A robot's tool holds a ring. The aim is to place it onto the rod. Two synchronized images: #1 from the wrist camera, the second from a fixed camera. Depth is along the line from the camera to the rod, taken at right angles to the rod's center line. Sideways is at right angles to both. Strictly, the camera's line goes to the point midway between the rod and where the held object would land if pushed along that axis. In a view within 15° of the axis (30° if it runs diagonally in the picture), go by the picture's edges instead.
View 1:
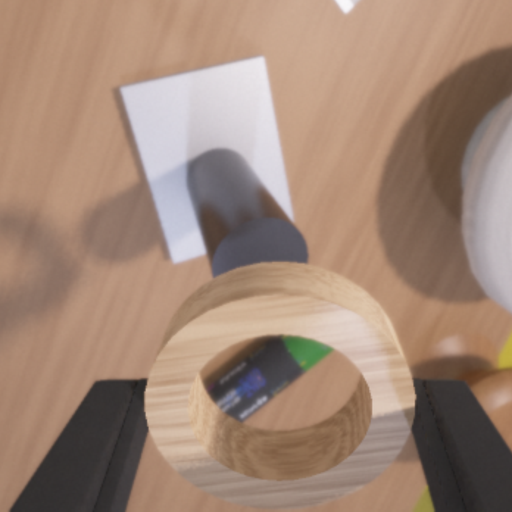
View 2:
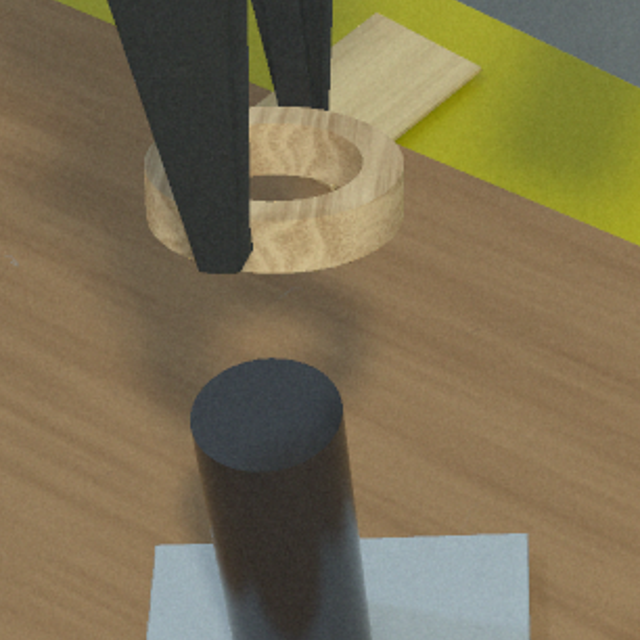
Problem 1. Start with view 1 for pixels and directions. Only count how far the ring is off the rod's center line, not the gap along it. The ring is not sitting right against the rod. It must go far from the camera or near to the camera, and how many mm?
Far from the camera, by 6.4 mm.
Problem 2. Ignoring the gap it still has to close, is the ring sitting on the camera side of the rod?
Yes
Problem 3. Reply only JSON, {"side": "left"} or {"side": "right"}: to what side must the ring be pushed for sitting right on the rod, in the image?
{"side": "right"}
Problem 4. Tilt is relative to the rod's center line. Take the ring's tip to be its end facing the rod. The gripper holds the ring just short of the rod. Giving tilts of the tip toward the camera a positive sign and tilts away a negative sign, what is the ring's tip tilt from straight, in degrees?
-7°
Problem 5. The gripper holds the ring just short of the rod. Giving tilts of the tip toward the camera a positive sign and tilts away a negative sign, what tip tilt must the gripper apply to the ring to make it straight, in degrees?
+7°
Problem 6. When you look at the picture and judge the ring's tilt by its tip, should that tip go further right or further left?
The tip should go further left.
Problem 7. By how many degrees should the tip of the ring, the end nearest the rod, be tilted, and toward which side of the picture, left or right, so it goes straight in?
15° to the left
